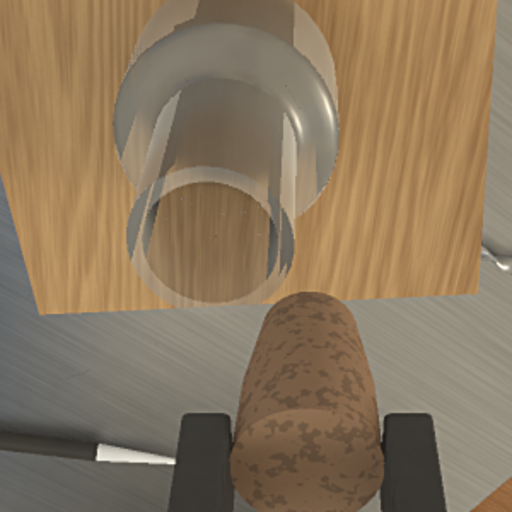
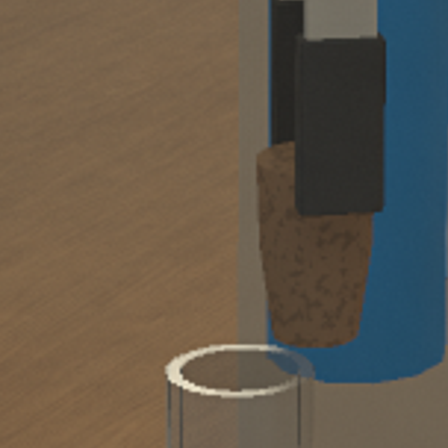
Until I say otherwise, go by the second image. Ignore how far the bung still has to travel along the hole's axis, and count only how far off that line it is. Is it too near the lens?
No

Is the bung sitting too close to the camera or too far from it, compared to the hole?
Too far

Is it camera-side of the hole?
No.

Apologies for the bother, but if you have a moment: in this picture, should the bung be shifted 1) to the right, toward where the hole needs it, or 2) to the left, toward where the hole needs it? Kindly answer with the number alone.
2

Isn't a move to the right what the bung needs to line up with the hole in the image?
No

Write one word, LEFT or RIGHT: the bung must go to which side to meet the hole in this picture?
LEFT
